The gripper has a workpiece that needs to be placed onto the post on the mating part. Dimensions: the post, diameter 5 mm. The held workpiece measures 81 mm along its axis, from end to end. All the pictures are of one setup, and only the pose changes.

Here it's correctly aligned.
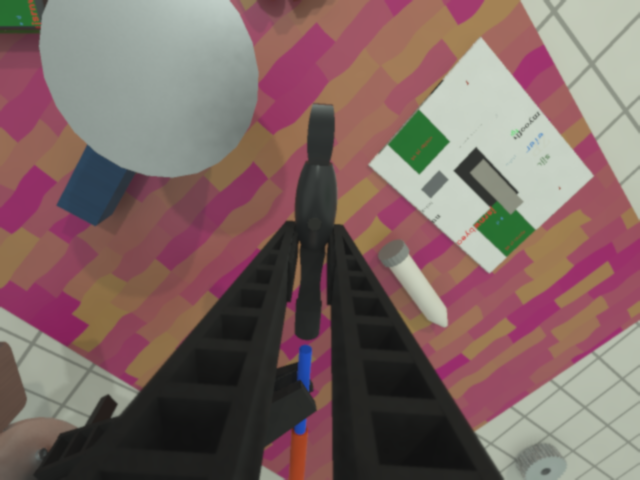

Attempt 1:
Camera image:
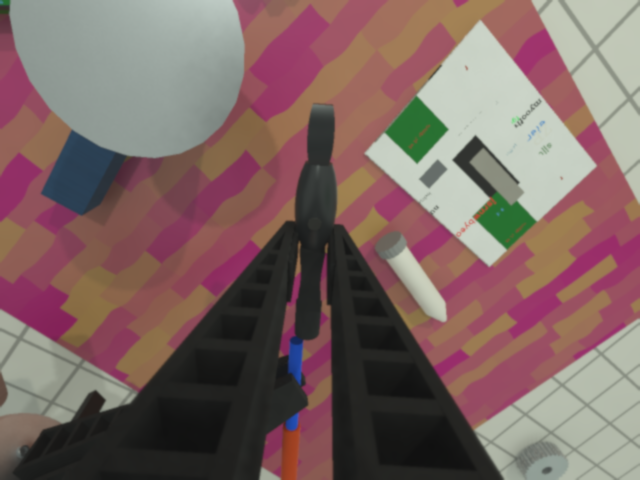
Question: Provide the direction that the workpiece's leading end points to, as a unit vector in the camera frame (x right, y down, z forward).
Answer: [-0.07, 0.91, 0.41]

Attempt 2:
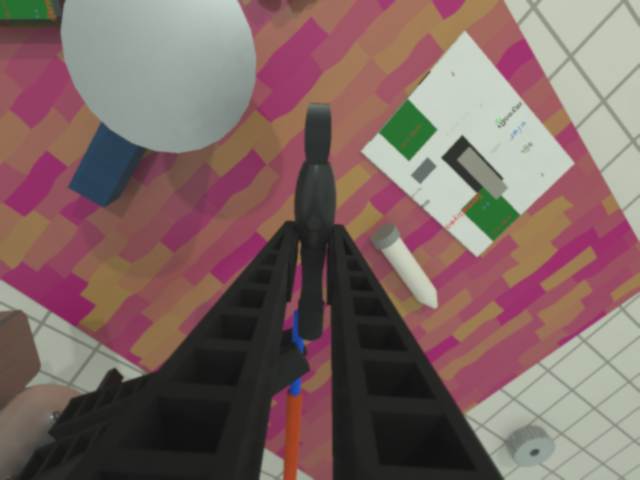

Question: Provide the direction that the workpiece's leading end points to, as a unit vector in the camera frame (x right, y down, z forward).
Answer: [-0.04, 0.91, 0.40]
